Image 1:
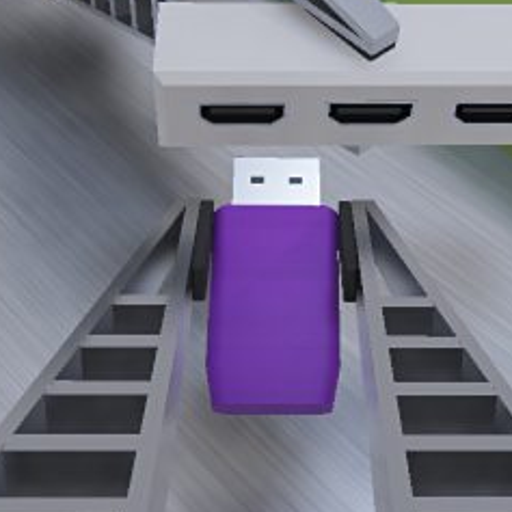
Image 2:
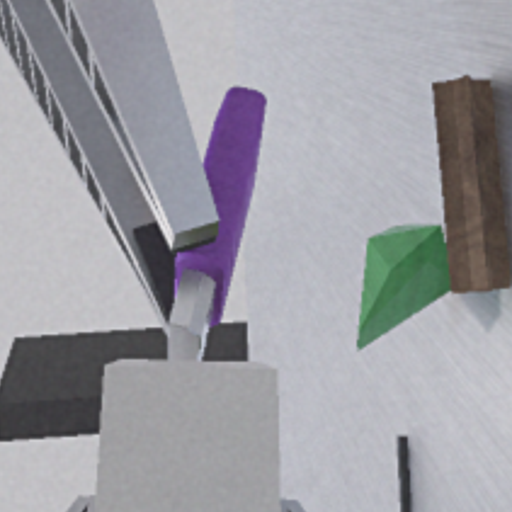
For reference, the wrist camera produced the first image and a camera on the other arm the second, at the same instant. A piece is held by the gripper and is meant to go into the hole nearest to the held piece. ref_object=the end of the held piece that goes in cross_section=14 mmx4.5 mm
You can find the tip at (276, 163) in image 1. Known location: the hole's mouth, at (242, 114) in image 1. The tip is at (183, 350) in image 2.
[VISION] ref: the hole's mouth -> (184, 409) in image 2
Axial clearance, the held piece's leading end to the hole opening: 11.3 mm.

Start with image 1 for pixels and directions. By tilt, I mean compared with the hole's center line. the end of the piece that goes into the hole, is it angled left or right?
right

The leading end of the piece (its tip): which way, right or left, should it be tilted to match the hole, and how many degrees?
Left, 2°

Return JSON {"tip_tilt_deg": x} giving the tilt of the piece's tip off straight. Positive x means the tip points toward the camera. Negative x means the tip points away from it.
{"tip_tilt_deg": 12}

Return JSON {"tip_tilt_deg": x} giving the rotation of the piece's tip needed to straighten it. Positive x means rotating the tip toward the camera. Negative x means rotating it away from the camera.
{"tip_tilt_deg": -12}

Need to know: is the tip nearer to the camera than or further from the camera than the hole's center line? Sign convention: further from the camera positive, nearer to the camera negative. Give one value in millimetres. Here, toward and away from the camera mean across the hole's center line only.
-0.2

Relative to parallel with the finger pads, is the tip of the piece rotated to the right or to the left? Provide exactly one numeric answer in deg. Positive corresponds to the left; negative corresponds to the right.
0

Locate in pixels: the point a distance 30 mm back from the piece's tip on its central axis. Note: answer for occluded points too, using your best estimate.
(273, 342)

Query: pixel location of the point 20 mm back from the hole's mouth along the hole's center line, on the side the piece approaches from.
(242, 207)

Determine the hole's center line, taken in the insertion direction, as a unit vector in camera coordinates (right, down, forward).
[-0.05, -0.68, 0.73]

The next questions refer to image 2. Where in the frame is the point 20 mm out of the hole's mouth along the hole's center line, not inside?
(188, 274)

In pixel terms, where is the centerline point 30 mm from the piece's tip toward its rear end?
(230, 174)

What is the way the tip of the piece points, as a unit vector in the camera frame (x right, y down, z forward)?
[-0.22, 0.85, -0.48]

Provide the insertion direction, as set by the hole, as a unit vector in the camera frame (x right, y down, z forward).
[-0.01, 0.86, -0.51]

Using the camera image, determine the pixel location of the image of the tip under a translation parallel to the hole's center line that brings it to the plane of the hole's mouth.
(181, 427)

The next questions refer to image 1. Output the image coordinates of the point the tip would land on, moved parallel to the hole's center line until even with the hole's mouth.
(275, 112)

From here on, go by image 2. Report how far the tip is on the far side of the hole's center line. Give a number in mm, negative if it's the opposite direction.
5.8

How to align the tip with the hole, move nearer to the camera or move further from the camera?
Nearer
